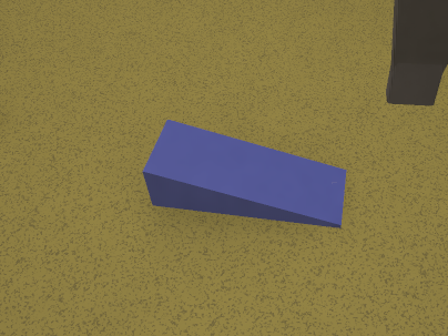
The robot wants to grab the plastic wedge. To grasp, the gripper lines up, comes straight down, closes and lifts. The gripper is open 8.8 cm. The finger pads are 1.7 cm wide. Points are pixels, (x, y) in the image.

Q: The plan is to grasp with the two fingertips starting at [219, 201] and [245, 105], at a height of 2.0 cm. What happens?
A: It's held firmly, and lifts cleanly.
